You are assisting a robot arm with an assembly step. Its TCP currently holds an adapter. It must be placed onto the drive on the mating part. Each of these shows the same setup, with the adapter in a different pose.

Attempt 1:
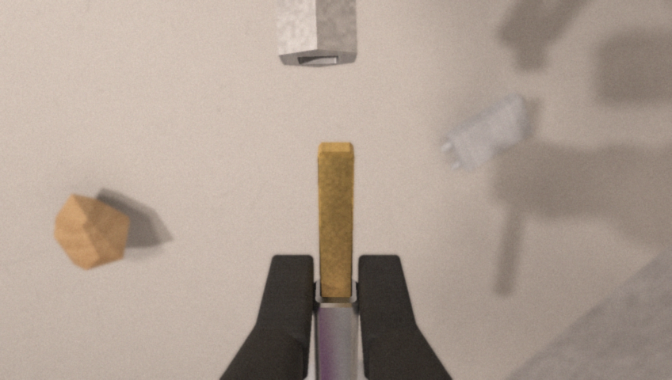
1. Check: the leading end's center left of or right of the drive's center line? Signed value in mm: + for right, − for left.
-2.9
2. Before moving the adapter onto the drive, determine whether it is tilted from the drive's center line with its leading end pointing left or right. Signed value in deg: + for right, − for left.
1.6
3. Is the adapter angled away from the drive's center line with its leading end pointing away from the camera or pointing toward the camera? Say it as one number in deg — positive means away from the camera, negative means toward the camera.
-21.1
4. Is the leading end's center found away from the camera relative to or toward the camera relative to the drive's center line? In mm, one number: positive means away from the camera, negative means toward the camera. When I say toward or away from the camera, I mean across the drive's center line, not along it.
2.5

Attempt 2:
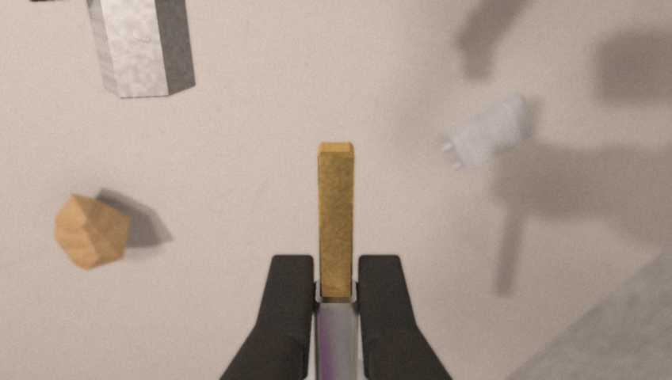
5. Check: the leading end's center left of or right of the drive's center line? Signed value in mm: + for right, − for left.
-30.4
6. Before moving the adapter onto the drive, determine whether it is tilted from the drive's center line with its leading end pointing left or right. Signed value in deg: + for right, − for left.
0.0
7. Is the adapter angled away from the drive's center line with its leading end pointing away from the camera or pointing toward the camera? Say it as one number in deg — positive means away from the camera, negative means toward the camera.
0.0
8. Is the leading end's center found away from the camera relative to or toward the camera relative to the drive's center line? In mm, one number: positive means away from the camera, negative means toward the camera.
6.7

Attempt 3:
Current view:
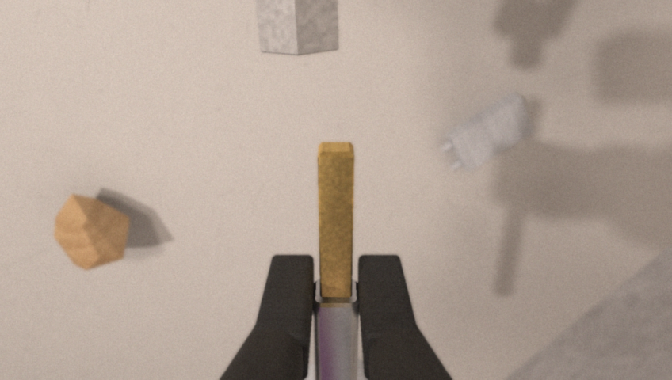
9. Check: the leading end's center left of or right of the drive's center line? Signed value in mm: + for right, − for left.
-5.7
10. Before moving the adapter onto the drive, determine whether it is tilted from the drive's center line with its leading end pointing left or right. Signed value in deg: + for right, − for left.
1.9
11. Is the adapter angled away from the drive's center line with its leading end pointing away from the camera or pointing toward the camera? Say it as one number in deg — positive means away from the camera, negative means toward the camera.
0.9
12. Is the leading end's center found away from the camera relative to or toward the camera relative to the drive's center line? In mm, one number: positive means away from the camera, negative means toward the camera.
4.1

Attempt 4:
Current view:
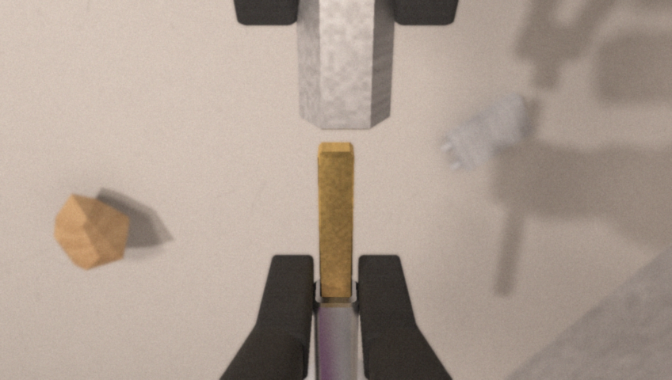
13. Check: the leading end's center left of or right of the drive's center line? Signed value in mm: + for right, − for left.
1.5
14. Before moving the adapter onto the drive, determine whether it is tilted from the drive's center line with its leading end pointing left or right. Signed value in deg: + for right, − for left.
0.0
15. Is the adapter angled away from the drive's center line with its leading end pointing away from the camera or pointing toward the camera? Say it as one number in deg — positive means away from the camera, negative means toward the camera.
0.0
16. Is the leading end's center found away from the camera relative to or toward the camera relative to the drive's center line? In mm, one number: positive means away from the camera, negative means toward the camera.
-4.1

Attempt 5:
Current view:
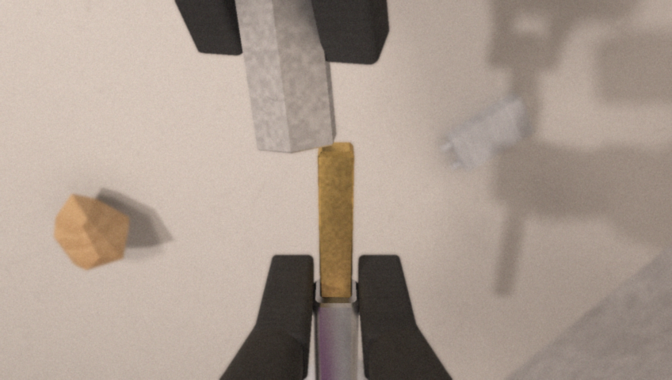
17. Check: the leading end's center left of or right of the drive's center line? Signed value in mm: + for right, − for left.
-6.5
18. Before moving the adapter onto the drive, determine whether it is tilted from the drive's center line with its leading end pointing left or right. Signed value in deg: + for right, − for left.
5.0
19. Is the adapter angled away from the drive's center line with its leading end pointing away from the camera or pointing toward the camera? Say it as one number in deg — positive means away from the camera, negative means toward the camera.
-6.8
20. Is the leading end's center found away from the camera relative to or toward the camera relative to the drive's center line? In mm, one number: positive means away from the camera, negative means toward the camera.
-0.9

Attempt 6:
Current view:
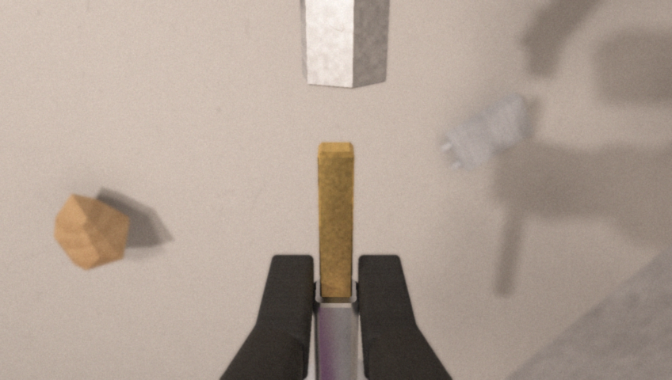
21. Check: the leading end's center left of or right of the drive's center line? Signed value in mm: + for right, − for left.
1.2
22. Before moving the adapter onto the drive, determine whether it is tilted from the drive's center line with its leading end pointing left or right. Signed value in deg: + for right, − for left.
0.0
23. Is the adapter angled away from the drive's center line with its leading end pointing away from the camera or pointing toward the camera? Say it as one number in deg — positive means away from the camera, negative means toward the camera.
0.0
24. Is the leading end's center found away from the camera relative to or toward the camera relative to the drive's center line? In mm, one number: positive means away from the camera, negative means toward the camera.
0.2

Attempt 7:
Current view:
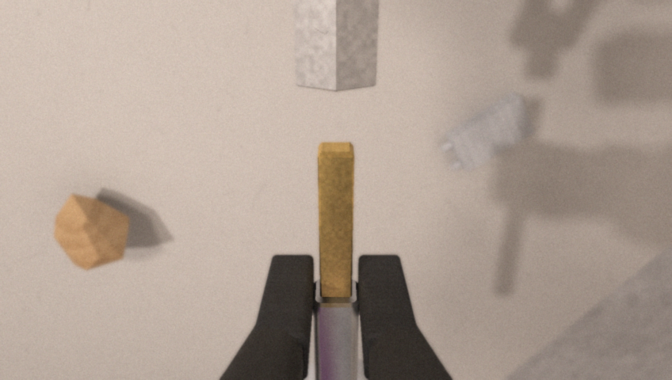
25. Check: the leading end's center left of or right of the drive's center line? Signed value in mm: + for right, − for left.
0.0
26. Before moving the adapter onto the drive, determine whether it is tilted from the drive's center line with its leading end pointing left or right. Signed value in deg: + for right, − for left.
0.0
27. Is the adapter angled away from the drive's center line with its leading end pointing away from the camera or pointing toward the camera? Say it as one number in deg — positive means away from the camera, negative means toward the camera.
0.0
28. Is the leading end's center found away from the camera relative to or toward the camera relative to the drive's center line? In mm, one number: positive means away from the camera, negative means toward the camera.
0.0

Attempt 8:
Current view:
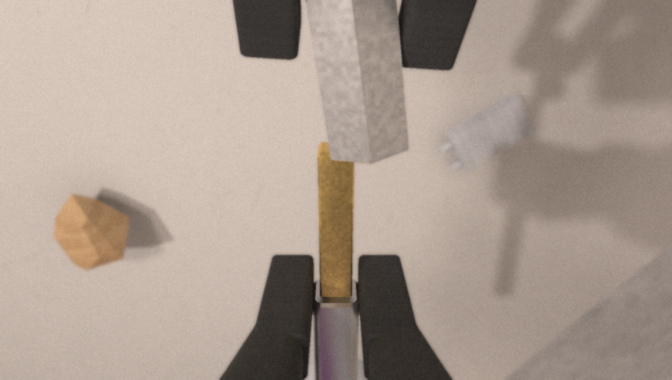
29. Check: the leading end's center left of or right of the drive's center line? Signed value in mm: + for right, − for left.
5.6
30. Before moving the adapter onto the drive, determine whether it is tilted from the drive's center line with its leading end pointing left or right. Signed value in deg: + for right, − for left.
8.2
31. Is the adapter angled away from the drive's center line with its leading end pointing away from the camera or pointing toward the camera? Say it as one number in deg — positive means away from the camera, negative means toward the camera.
0.6
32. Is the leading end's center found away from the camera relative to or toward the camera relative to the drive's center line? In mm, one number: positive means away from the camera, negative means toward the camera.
-3.0
